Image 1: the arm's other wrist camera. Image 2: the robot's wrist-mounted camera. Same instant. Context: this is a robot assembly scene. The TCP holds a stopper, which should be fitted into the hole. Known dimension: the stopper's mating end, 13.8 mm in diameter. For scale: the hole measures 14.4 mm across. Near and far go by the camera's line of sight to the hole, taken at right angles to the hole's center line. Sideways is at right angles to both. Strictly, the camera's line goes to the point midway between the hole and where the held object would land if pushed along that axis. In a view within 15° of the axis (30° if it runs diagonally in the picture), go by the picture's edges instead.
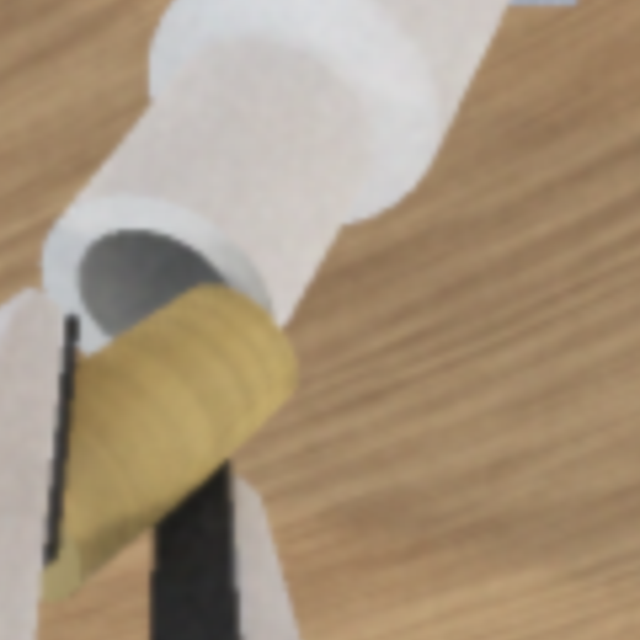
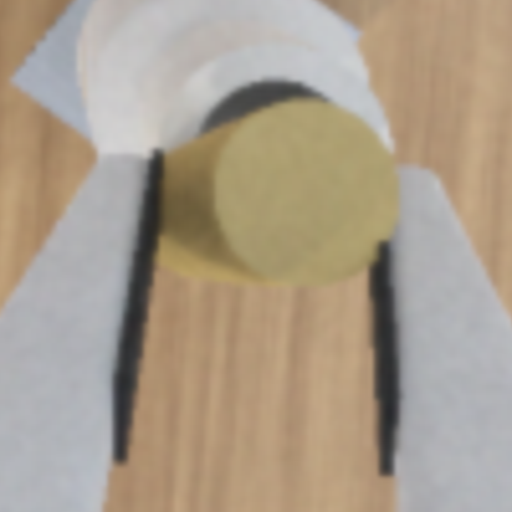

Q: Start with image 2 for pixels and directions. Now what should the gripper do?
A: Tilt the stopper's back end 11.4 deg left and 12.8 deg down in the image, pivoting on its tip. Shift the stopper 7 mm right and 5 mm up in the image. Then push it straight in.
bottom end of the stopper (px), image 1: (235, 347)
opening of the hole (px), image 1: (155, 298)
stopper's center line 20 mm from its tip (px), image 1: (73, 472)
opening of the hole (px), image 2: (275, 156)
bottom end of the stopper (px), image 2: (202, 210)
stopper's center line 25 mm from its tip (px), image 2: (297, 195)
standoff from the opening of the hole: 2 mm
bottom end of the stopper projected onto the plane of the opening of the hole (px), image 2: (200, 206)
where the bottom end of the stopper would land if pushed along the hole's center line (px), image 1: (244, 333)
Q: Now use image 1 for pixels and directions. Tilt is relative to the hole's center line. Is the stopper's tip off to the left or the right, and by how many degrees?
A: The right, 15.4°
